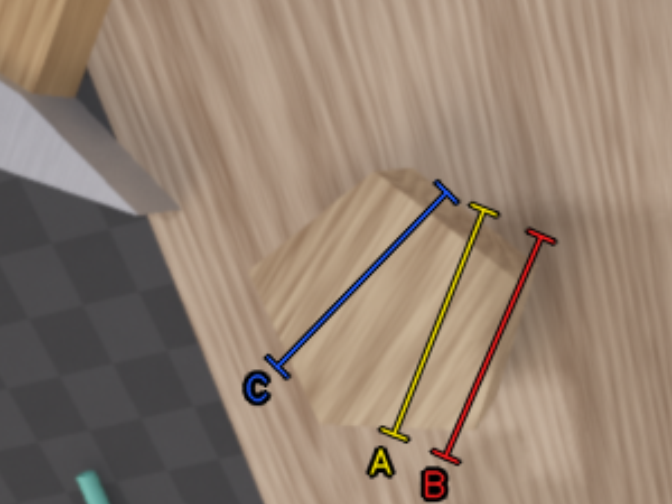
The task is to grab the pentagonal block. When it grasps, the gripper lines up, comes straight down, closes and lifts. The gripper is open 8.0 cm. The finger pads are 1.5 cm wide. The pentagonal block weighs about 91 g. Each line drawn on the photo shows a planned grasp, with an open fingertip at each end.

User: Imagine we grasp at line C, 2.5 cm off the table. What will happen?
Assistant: It's held firmly, and lifts cleanly.
